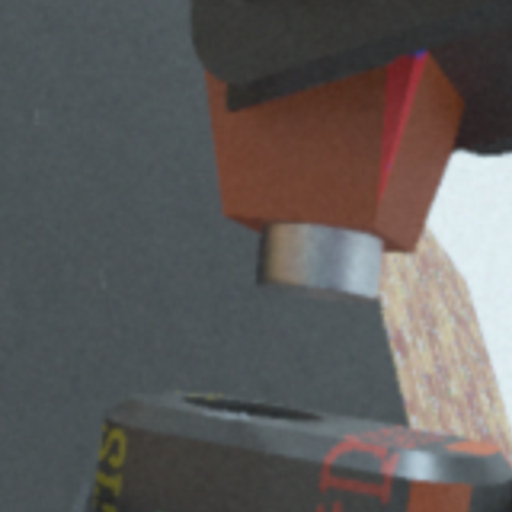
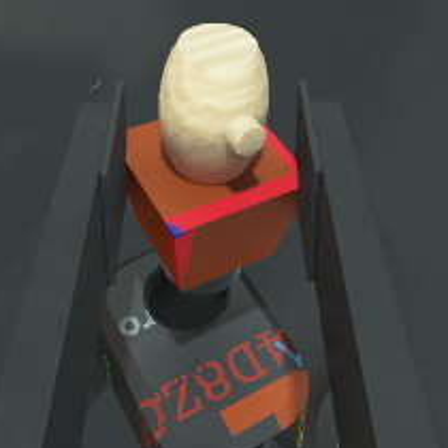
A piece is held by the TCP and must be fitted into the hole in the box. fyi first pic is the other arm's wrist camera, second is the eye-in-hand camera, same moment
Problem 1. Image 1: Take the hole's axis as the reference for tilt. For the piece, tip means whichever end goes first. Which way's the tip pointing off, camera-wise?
Toward the camera.
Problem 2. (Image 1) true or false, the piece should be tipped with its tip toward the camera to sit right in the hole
false
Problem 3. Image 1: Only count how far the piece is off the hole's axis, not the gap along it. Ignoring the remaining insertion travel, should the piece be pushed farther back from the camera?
Yes.
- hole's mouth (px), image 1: (253, 408)
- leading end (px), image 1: (315, 292)
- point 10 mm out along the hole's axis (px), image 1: (268, 304)
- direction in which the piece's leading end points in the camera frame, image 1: [-0.12, 0.99, -0.04]
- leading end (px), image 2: (202, 264)
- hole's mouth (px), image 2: (186, 291)
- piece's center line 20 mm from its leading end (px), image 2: (209, 163)
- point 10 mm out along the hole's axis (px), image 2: (185, 252)
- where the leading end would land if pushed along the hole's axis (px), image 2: (202, 311)
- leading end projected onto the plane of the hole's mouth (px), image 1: (297, 416)
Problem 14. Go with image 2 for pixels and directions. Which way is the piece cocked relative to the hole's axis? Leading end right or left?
left
